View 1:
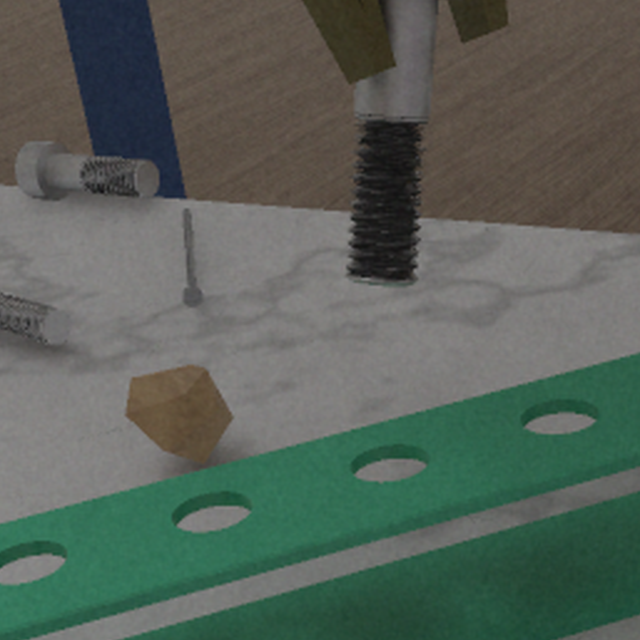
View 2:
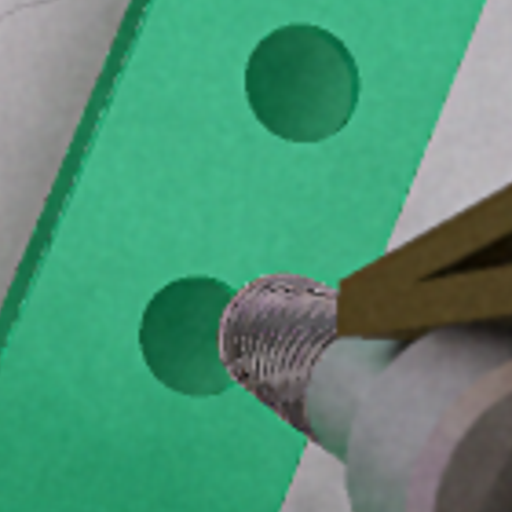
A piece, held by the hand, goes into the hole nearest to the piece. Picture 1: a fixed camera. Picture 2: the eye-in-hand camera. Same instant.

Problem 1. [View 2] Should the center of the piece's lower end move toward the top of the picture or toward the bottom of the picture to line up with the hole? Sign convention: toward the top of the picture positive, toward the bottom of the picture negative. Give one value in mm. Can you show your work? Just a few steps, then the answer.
Leading end at (276, 333), hole at (198, 336)
Gap along the axis ≈ 26.1 mm
Pushed straight in, it lands at (193, 359)
Its miss has a component of 20.5 px toward the bottom of the picture
Scale that way ≈ 10.58 px/mm
Offset = 20.5 / 10.58 = 1.9 mm
Final answer: 1.9
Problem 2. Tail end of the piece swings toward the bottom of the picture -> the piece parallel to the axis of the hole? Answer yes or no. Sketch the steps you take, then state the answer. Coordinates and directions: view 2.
Leading end at (276, 333)
30 mm back along its center line: (442, 433)
If it were straight, that would be at (433, 285)
The difference has a component of 144.1 px toward the bottom of the picture
At about 17.18 px/mm, that's 144.1 / 17.18 = 8.4 mm
Its tail end leans asin(8.4 / 30) = 16° that way, so its leading end points toward the top of the picture
Final answer: no
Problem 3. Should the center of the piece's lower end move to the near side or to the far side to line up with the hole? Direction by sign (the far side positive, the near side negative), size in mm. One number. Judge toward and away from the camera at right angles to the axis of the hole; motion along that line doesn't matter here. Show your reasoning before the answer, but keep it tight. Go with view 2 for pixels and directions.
View 2: leading end at (276, 333), hole at (198, 336)
View 1: leading end at (380, 281), hole at (389, 462)
Let g be the gap along the axis, d the offset away from view 2's camera, and s the offset downward in view 2
s ≈ 1.9 mm
In view 2 it looks 5.7 mm out along the axis: 0.26 g + 0.96 d - 0.02 s = 5.7
In view 1 it looks 23.9 mm out along the axis: 0.9 g + 0.24 d + 0.38 s = 23.9
Solving: g = 26.0 mm, d = -1.1 mm
Final answer: 1.1
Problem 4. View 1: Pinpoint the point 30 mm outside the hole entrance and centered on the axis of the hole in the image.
(362, 257)
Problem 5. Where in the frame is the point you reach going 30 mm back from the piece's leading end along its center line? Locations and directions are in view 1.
(397, 34)
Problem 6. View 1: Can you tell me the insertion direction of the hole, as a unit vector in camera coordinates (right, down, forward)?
[0.13, 0.80, 0.59]
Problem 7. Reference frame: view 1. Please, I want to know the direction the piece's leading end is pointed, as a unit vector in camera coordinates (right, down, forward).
[-0.06, 0.91, 0.41]
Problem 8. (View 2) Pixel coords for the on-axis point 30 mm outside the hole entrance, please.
(298, 299)
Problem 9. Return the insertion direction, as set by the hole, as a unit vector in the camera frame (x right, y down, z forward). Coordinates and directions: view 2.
[-0.16, 0.00, 0.99]
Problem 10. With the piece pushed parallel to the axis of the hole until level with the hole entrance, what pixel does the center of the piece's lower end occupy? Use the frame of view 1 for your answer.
(403, 457)
